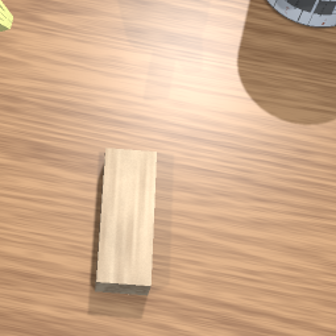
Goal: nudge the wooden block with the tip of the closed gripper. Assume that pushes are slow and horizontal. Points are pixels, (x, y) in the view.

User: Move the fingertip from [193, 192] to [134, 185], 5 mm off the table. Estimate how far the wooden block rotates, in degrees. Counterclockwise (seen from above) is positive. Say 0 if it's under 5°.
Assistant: 33
